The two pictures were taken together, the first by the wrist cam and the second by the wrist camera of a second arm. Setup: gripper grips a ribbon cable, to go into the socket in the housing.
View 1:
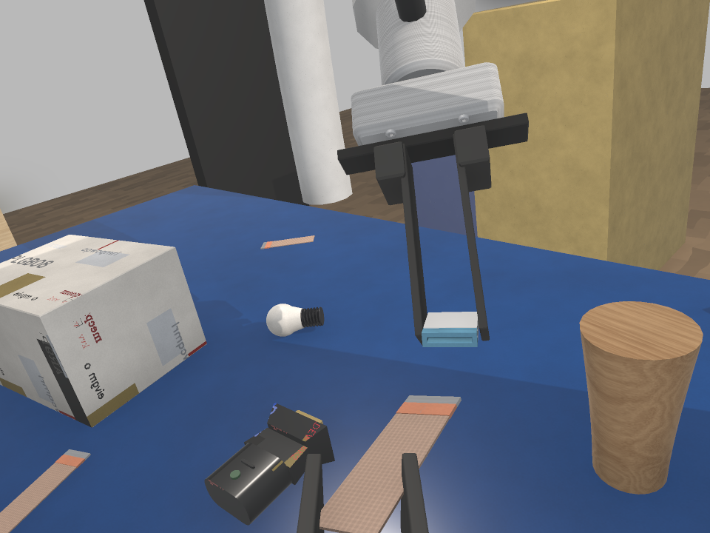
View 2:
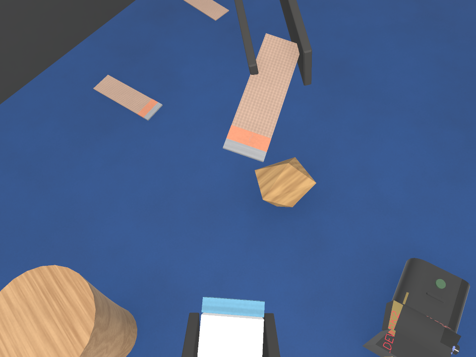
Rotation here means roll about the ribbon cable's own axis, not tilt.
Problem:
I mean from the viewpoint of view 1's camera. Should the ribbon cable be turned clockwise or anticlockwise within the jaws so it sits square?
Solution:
Clockwise

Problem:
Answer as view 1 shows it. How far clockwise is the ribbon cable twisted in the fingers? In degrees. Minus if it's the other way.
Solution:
-15.2
